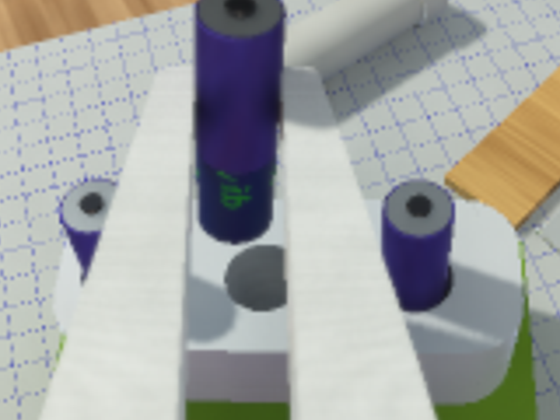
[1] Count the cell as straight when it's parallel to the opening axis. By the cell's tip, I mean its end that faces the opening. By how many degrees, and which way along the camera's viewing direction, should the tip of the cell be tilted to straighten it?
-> 3° away from the camera

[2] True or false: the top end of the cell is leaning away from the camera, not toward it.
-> True

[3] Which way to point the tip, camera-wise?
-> Away from the camera.

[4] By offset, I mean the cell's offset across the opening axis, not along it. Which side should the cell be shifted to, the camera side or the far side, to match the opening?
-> The far side, 4 mm.

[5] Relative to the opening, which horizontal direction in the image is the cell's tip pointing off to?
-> Left

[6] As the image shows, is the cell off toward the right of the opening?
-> No
